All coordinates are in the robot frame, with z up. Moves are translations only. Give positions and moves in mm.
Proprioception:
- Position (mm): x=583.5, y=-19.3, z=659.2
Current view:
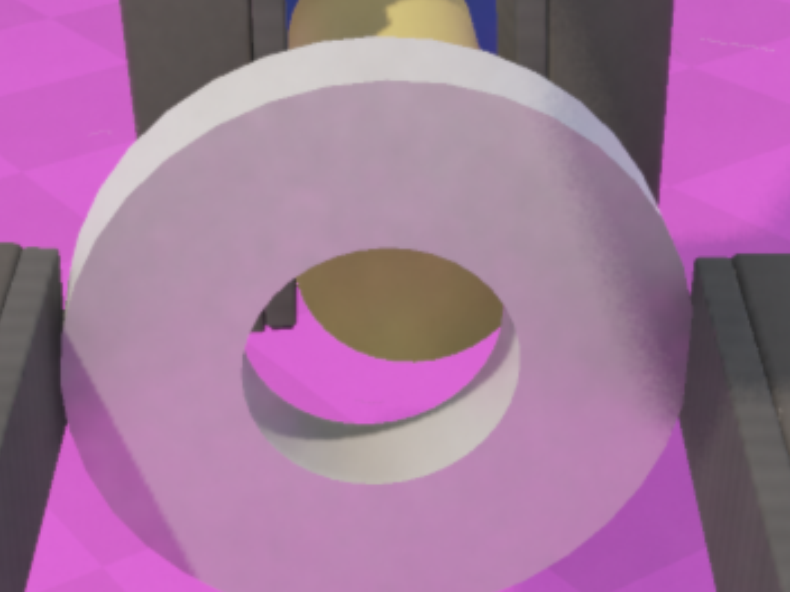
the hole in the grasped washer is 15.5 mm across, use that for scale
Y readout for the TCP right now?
-19.3
